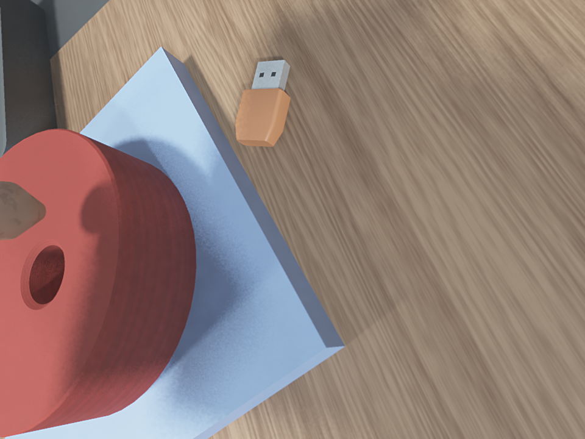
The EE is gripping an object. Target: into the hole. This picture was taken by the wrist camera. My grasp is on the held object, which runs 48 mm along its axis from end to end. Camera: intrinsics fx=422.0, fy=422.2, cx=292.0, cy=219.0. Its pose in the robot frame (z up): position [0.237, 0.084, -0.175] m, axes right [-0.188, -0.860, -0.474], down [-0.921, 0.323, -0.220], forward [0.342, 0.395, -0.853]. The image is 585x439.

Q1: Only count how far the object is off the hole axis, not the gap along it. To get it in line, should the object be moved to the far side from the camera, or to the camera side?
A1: To the far side from the camera, 11.4 mm.

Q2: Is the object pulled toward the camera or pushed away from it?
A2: pulled

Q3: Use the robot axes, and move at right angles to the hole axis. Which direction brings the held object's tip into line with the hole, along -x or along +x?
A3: -x

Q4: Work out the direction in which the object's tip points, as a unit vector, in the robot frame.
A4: [0.26, 0.09, -0.96]

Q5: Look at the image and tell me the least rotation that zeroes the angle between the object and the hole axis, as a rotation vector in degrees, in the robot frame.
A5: [-6, 15, 0]

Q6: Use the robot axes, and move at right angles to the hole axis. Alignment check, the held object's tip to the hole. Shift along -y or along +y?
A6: +y

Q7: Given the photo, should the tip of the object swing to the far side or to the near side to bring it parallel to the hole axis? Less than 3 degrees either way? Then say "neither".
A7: near side

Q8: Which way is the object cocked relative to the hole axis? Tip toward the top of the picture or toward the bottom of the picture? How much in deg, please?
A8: up, 12 degrees

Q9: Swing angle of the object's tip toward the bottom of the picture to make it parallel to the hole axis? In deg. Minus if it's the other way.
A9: 12

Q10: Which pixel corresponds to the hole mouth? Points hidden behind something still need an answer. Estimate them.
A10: (41, 273)

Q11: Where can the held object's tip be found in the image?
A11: (39, 211)

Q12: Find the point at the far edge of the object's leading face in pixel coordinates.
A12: (32, 210)

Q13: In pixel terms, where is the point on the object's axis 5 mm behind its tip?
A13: (22, 211)

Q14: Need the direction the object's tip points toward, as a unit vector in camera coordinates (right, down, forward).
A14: [0.32, 0.00, 0.95]

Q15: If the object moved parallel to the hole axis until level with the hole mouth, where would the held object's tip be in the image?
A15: (78, 220)
